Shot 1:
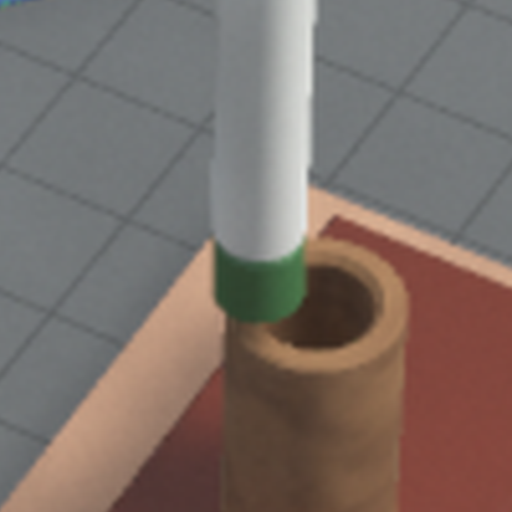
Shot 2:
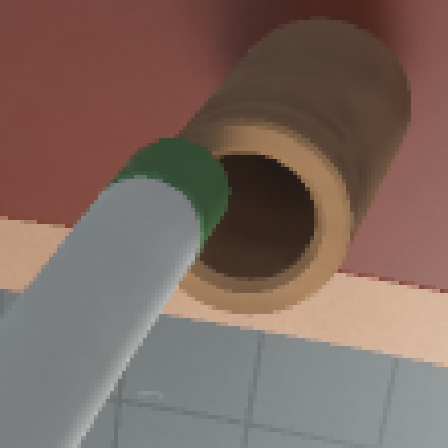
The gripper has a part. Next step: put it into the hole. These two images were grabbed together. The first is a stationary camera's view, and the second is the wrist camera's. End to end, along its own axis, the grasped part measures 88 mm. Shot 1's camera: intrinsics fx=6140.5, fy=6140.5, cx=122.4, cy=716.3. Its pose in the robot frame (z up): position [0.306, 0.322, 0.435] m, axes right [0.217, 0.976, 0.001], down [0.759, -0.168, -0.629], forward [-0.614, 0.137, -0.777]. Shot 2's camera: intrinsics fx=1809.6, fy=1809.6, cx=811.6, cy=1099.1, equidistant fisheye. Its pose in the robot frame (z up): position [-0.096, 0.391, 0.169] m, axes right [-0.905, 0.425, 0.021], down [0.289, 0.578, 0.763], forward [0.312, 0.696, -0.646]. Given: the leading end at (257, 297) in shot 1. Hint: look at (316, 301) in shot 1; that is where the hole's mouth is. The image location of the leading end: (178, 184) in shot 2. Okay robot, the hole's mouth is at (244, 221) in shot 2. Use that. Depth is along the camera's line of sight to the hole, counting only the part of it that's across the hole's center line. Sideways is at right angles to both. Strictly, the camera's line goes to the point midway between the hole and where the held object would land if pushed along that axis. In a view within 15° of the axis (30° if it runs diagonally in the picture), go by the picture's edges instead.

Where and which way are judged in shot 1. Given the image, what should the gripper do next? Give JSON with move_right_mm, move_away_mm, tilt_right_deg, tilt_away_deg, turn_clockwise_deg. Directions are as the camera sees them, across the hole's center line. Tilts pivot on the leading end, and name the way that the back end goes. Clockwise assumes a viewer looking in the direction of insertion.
{"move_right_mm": 5.0, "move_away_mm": 2.5, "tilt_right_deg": 0, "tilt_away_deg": 0, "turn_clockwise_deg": 0}
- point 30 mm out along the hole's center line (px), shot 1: (325, 52)
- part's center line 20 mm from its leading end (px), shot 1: (261, 133)
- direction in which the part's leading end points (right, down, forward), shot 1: [0.00, 0.63, 0.78]
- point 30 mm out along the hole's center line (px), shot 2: (126, 415)
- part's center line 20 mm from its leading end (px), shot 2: (92, 303)
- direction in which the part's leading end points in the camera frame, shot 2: [-0.02, -0.76, 0.65]
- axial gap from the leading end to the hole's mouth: 2.9 mm
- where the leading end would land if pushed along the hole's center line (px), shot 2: (189, 169)
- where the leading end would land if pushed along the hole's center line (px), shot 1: (256, 320)
